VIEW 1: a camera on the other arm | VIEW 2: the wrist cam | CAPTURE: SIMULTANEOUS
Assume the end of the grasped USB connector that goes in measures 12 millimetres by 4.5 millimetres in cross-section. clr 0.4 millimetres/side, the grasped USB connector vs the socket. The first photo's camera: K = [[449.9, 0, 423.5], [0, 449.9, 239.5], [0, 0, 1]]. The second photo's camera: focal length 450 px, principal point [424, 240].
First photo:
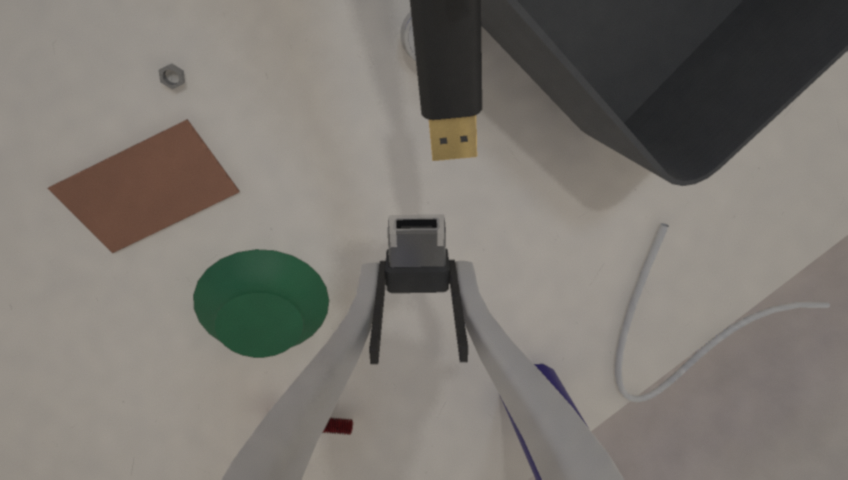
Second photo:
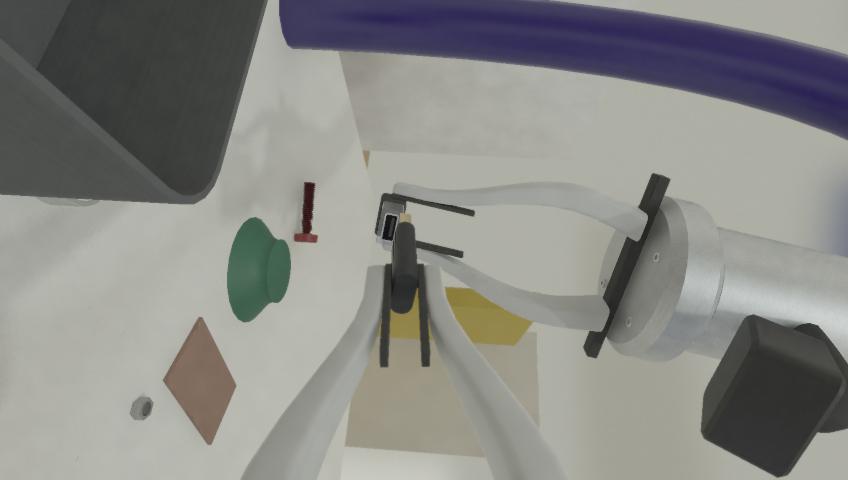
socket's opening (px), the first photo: [416, 223]
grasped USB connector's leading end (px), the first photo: [454, 155]
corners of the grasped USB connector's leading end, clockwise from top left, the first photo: [431, 153], [475, 149], [477, 157], [432, 161]
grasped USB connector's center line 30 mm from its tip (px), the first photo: [447, 37]
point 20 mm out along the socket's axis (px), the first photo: [415, 165]
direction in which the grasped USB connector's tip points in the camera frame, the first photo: [0.09, 0.78, 0.62]
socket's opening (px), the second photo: [389, 227]
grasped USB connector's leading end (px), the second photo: [403, 226]
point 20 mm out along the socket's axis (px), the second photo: [388, 242]
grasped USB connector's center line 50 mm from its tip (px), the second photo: [403, 291]
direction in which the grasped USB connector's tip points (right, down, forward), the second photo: [-0.05, -0.44, 0.90]
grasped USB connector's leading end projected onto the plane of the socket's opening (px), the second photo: [403, 209]
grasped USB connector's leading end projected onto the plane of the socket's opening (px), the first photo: [451, 231]
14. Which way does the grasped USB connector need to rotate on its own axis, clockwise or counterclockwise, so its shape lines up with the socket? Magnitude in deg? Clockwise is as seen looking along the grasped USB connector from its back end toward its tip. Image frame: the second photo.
0°
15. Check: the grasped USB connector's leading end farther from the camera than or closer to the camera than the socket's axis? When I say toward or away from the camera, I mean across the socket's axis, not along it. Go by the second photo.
closer
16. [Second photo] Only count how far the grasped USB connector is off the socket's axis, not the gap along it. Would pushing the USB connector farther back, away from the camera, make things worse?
No
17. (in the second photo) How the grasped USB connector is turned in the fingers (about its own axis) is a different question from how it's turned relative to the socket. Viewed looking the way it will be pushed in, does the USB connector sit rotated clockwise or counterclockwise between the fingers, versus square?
clockwise
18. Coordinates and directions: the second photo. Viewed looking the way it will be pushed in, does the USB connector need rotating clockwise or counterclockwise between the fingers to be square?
counterclockwise
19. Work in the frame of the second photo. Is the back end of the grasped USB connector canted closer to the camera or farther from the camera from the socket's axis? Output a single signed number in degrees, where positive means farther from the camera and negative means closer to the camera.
5
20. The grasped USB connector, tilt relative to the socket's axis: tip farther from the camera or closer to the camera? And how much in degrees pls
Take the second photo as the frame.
closer, 5°
